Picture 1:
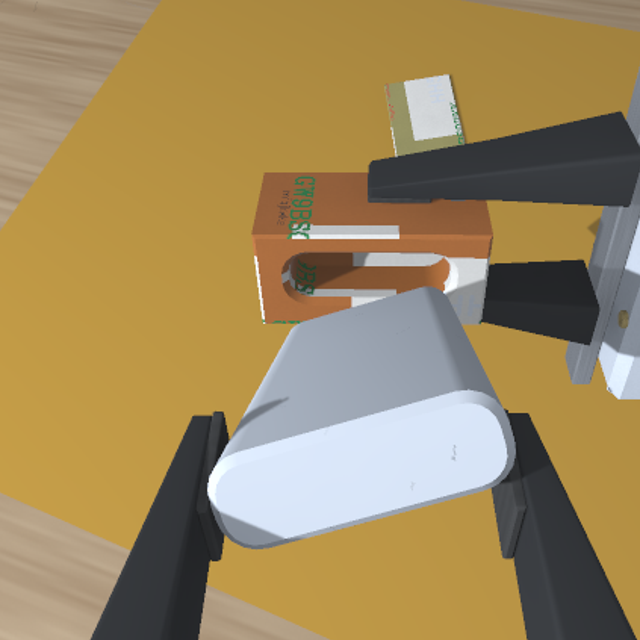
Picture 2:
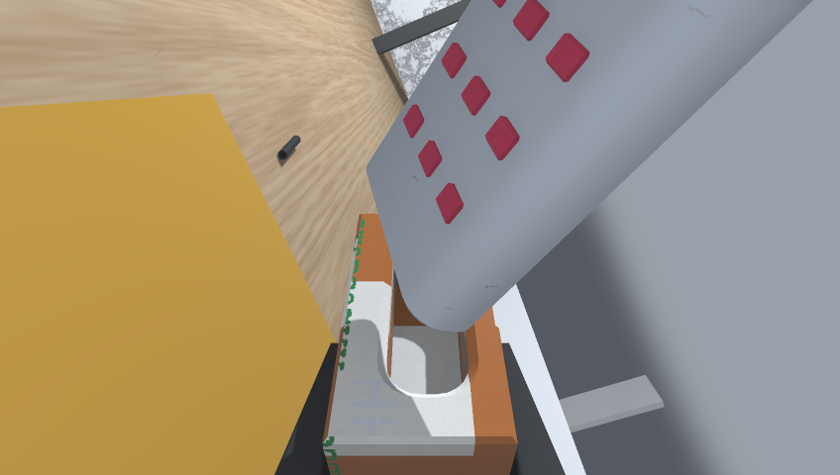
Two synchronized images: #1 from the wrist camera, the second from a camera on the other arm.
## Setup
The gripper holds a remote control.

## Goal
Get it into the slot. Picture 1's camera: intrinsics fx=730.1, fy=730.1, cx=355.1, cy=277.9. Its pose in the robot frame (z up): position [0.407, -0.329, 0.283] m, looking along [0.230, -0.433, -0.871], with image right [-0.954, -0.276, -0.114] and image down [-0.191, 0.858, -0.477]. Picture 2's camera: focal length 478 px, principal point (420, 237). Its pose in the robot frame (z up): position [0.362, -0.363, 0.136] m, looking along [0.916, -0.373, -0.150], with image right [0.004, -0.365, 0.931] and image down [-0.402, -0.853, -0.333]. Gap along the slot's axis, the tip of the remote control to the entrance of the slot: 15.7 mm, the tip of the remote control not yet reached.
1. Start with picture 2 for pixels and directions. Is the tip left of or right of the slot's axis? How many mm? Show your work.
Tip at (411, 239), slot at (426, 297)
Gap along the axis ≈ 15.7 mm
Pushed straight in, it lands at (412, 298)
Its miss has a component of 14.5 px left
Scale that way ≈ 4.9 px/mm
Offset = 14.5 / 4.9 = 3.0 mm
Answer: Left, 3.0 mm
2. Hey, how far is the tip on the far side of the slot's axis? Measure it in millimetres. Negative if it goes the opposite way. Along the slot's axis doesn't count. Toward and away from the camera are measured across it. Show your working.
Picture 2: tip at (411, 239), slot at (426, 297)
Picture 1: tip at (370, 330), slot at (369, 279)
Let g be the gap along the axis, d the offset away from picture 2's camera, and s the offset to the right in picture 2
s ≈ -3.0 mm
In picture 2 it looks 10.5 mm out along the axis: 0.68 g + 0.73 d + 0.02 s = 10.5
In picture 1 it looks 0.2 mm across the axis (right is positive): -1.0 d = 0.2
Solving: g = 15.7 mm, d = -0.2 mm
Answer: -0.2
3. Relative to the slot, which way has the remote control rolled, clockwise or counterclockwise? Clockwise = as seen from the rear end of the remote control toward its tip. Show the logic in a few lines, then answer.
Across its tip, its midline runs from (384, 233) to (436, 245)
Matched to the slot, that would run from (384, 226) to (437, 252)
So it's rolled about 17° counterclockwise
Answer: Counterclockwise
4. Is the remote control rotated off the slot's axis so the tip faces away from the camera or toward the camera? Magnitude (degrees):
Toward, 1°
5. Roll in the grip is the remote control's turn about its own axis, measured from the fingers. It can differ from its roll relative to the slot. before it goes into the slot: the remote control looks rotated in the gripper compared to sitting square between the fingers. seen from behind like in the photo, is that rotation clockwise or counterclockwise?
counterclockwise
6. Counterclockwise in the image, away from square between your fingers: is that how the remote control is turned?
Yes
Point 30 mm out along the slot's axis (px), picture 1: (369, 366)
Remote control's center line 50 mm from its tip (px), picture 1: (365, 394)
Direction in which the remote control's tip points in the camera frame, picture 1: [0.04, -0.15, 0.99]
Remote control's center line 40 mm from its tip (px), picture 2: (562, 49)
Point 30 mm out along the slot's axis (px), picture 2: (428, 172)
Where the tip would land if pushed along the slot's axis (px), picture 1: (370, 288)
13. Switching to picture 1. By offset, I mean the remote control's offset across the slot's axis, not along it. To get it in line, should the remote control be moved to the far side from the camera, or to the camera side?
To the camera side, 3.0 mm.
